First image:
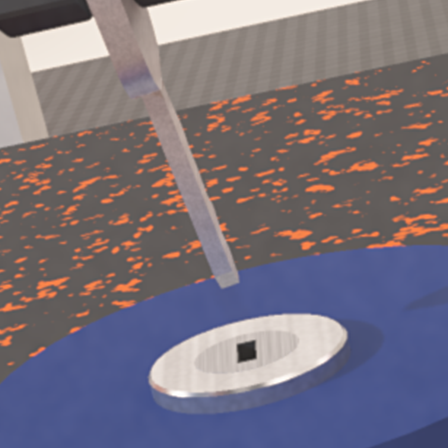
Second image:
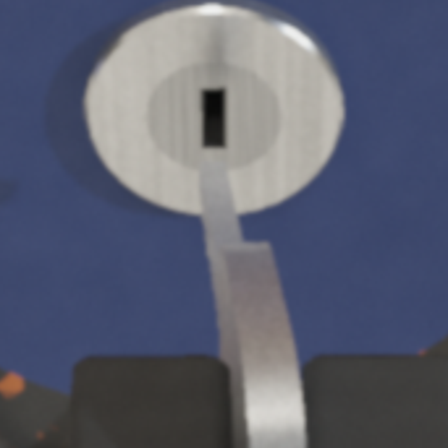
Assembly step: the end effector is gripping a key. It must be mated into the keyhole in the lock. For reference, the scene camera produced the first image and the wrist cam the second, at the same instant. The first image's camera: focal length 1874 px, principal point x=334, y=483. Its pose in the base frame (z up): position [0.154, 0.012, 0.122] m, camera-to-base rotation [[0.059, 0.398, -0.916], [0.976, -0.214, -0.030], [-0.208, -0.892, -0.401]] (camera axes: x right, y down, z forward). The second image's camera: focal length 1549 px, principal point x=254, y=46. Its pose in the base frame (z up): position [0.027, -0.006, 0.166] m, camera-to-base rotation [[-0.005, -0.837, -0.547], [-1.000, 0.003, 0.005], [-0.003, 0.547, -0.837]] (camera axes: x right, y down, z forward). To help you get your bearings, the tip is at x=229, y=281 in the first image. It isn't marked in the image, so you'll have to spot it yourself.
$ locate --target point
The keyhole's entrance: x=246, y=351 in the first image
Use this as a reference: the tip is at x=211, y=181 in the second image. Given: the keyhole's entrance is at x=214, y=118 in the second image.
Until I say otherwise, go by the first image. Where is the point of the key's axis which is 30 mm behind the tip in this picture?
x=139, y=53
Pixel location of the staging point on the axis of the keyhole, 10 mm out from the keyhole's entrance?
x=227, y=273
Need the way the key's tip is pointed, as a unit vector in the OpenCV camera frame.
[0.30, 0.77, 0.57]
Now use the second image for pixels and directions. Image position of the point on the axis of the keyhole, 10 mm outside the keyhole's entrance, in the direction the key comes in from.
x=211, y=183
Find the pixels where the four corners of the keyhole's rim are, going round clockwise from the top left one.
x=200, y=87, x=226, y=87, x=227, y=148, x=202, y=148
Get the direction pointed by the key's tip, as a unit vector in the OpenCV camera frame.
[-0.11, -0.36, 0.93]
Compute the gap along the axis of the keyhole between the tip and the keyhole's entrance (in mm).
8.8 mm
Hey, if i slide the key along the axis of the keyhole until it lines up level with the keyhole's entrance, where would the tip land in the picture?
x=213, y=124
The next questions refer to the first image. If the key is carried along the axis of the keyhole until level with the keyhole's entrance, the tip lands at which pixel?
x=246, y=349
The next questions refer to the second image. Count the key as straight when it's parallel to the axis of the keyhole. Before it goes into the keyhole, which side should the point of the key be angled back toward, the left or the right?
It should be angled back toward the right.
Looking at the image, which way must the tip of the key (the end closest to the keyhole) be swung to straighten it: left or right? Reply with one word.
right
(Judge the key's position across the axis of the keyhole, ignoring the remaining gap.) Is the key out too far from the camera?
Yes
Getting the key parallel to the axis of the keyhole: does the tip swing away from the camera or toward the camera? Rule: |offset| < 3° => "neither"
toward
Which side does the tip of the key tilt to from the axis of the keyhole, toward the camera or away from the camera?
away
